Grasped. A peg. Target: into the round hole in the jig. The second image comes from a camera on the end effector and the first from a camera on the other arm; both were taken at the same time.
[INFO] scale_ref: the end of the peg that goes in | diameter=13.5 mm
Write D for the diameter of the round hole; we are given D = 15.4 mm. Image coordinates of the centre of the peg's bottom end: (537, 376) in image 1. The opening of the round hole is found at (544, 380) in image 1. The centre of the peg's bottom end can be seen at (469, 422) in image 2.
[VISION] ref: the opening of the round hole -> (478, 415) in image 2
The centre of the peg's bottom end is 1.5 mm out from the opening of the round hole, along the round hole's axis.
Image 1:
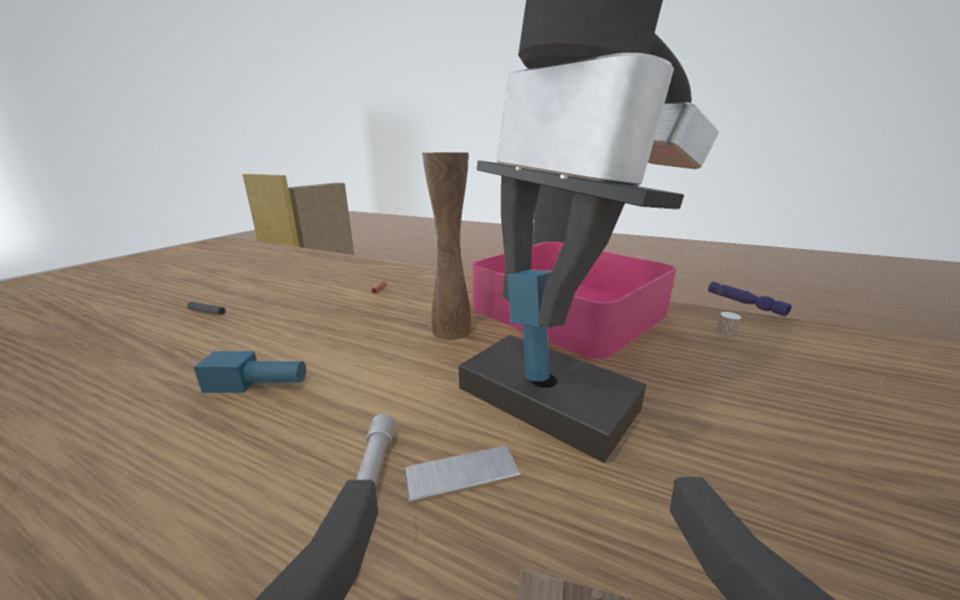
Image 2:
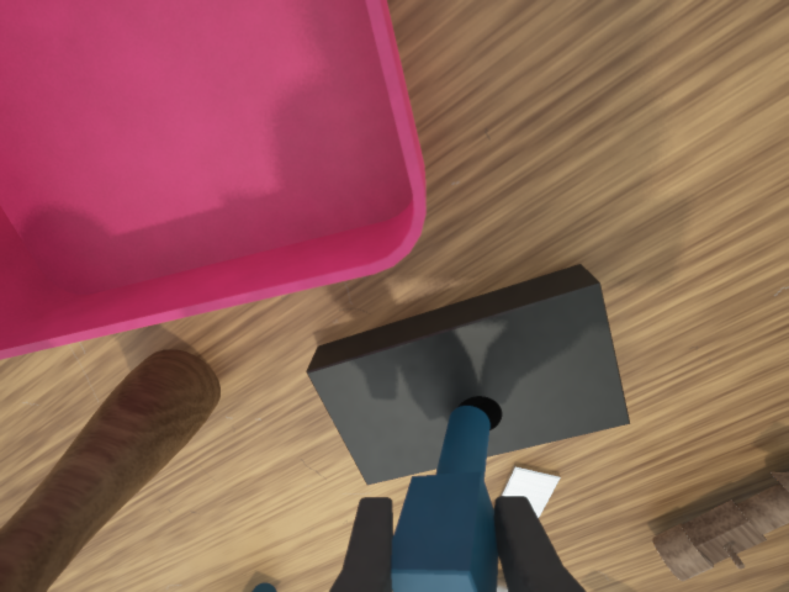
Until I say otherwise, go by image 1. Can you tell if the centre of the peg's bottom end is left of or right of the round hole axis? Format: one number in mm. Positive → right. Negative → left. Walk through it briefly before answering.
Leading end at (537, 376), round hole at (544, 380)
Gap along the axis ≈ 1.5 mm
Pushed straight in, it lands at (537, 378)
Its miss has a component of 6.6 px left
Scale that way ≈ 1.78 px/mm
Offset = 6.6 / 1.78 = 3.7 mm
=> -3.7
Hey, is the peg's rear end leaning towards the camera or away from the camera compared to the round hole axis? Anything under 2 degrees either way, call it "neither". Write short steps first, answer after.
Leading end at (537, 376)
50 mm back along its center line: (532, 290)
If it were straight, that would be at (543, 294)
The difference has a component of 5.6 px away from the camera
At about 0.66 px/mm, that's 5.6 / 0.66 = 8.5 mm
Its rear end leans asin(8.5 / 50) = 10° that way, so its leading end points towards the camera
=> away
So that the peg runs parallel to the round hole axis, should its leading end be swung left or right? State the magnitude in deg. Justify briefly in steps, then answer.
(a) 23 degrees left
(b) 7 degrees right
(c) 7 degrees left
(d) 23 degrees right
Leading end at (537, 376)
50 mm back along its center line: (532, 290)
If it were straight, that would be at (543, 294)
The difference has a component of 10.8 px left
At about 1.9 px/mm, that's 10.8 / 1.9 = 5.7 mm
Its rear end leans asin(5.7 / 50) = 7° that way, so its leading end points right
=> c
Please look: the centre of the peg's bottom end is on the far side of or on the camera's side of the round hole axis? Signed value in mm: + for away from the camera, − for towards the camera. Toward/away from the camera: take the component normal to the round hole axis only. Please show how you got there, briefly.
Image 1: leading end at (537, 376), round hole at (544, 380)
Image 2: leading end at (469, 422), round hole at (478, 415)
Let g be the gap along the axis, d the offset away from image 1's camera, and s the offset to the right in image 1
s ≈ -3.7 mm
In image 1 it looks 1.8 mm out along the axis: 0.83 g + 0.55 d + 0.01 s = 1.8
In image 2 it looks 2.1 mm out along the axis: 0.64 g - 0.61 d - 0.47 s = 2.1
Solving: g = 1.5 mm, d = 1.0 mm
=> 1.0
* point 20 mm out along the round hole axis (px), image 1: (546, 349)
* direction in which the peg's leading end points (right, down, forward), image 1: [0.08, 0.98, 0.19]
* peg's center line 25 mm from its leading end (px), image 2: (459, 479)
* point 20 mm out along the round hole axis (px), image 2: (486, 460)
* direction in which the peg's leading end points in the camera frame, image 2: [0.27, -0.37, 0.89]
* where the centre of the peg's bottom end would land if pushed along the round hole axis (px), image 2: (468, 419)
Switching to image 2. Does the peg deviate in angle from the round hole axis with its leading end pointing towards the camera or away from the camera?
away
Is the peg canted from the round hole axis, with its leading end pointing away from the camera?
yes
